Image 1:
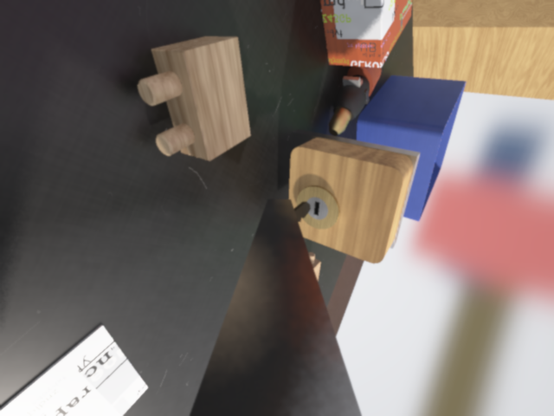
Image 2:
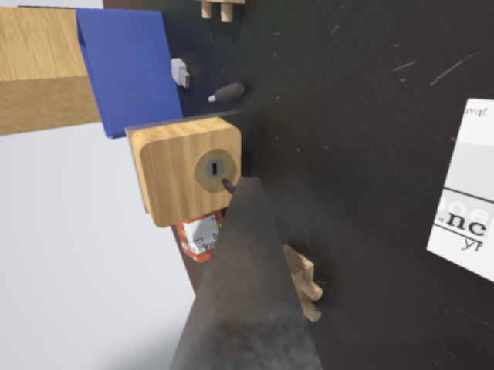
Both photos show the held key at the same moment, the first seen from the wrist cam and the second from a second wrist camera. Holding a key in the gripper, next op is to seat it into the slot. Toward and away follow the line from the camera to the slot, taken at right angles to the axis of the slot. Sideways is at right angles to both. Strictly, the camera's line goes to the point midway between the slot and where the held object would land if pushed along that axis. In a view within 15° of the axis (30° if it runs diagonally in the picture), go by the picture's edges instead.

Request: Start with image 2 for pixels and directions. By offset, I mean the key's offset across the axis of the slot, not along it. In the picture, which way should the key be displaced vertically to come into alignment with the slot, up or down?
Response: Up

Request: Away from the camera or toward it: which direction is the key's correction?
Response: Toward the camera.

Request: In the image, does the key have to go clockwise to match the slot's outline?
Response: Yes.

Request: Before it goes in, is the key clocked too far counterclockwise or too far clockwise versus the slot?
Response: counterclockwise

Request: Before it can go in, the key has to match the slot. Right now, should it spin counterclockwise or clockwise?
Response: clockwise

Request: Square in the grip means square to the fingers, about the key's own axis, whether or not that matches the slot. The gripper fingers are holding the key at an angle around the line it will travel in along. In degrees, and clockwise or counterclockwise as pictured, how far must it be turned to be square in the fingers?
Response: 13.3 degrees, clockwise
